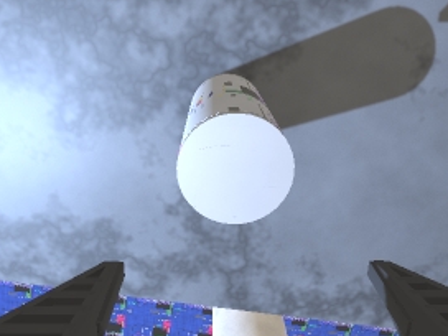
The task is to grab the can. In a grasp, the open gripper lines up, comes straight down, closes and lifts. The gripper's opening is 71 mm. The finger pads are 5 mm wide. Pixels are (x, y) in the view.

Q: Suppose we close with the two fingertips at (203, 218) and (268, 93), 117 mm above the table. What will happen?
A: It's held firmly, and lifts cleanly.
